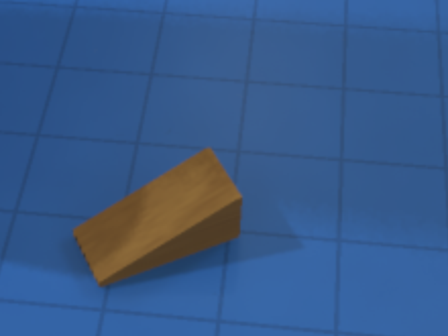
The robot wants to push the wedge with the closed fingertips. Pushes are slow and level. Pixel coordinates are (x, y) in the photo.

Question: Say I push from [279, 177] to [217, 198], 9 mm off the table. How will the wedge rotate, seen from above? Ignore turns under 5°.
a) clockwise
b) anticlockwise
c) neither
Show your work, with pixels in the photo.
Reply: In the photo, it goes mostly left.
The center of mass is at [173, 216].
The push's line passes through the center of mass.
Pushing left, through the center of mass, slides it with almost no turn.
Answer: c
